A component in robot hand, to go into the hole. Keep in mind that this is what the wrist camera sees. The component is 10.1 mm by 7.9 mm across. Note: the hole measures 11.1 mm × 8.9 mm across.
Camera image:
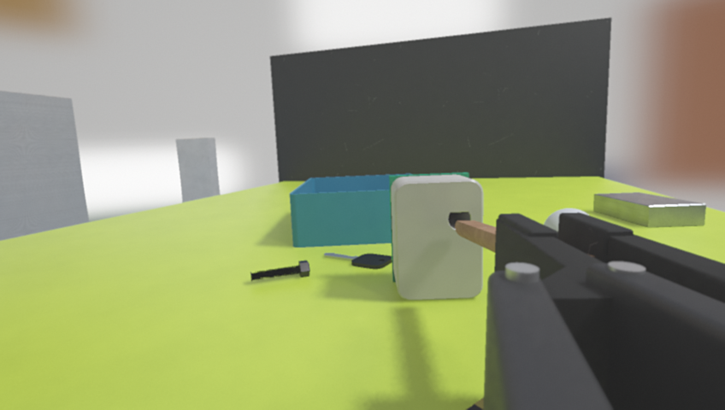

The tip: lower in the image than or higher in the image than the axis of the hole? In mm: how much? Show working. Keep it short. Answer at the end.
Tip at (465, 226), hole at (459, 218)
Gap along the axis ≈ 12.5 mm
Pushed straight in, it lands at (459, 221)
Its miss has a component of 2.7 px down in the image
Scale that way ≈ 1.99 px/mm
Offset = 2.7 / 1.99 = 1.4 mm
Final answer: 1.4 mm lower

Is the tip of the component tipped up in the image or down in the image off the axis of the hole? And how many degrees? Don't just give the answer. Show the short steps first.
Tip at (465, 226)
30 mm back along its center line: (489, 235)
If it were straight, that would be at (485, 243)
The difference has a component of 7.3 px up in the image
At about 2.54 px/mm, that's 7.3 / 2.54 = 2.9 mm
Its rear end leans asin(2.9 / 30) = 6° that way, so its tip points down in the image
Final answer: 6° down

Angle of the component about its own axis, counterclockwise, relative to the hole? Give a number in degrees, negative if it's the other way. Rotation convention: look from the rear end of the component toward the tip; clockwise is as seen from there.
-1
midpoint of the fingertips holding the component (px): (537, 252)
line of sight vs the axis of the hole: 17°
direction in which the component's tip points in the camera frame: [-0.04, -0.04, 1.00]
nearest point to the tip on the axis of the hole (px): (465, 224)
